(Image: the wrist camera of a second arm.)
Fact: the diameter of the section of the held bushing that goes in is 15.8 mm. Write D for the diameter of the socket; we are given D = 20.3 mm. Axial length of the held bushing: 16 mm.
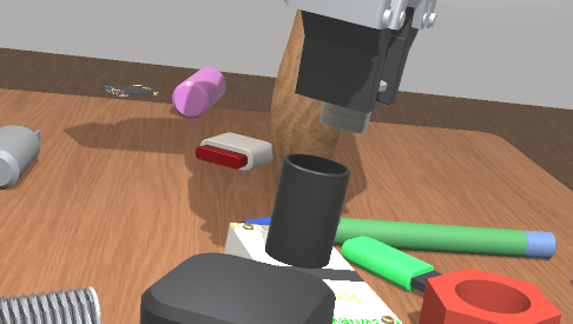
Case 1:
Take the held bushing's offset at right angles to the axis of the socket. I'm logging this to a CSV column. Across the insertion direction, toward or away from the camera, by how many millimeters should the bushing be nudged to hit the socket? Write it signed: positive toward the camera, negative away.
-2.8
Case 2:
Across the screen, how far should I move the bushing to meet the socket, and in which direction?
5.3 mm to the left
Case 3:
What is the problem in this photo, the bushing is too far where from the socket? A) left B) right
B
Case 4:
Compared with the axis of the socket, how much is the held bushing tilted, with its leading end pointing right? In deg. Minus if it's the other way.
0
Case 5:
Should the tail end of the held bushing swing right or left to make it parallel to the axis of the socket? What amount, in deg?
0°
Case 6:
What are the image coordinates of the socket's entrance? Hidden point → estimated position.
(317, 164)
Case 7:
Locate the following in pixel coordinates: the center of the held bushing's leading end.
(342, 125)
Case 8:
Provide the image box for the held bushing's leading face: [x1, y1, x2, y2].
[319, 119, 366, 133]
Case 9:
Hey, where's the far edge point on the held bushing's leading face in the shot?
(343, 121)
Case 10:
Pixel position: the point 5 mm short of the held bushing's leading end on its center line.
(346, 110)
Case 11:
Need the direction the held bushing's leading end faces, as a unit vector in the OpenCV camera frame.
[-0.21, 0.92, 0.32]
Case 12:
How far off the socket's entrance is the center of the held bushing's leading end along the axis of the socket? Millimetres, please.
14.9 mm
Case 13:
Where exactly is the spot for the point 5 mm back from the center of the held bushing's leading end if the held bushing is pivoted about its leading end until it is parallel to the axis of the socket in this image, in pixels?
(346, 110)
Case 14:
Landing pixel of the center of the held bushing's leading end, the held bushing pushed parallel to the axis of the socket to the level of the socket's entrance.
(332, 169)
